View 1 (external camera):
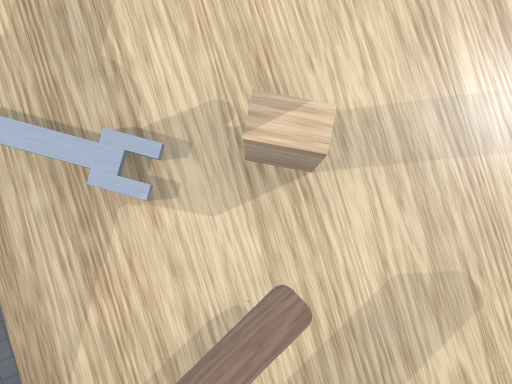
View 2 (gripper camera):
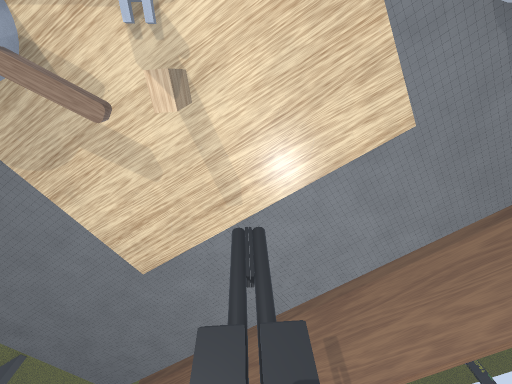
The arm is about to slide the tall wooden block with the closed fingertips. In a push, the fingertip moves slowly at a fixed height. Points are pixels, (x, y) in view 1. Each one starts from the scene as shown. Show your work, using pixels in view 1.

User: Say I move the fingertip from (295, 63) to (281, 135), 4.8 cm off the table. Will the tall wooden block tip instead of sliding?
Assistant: Center of mass: (285, 135)
The push is 4.8 cm up, and the edge of the base is 1.1 cm past the center of mass.
Tipping takes table friction over about 0.2, and most tables have more.
Answer: Yes.

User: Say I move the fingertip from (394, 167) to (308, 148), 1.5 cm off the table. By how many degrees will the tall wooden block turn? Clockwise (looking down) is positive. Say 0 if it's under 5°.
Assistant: Center of mass: (285, 135)
The line of the push goes through the center of mass.
That leaves almost no lever to turn it.
Answer: 0
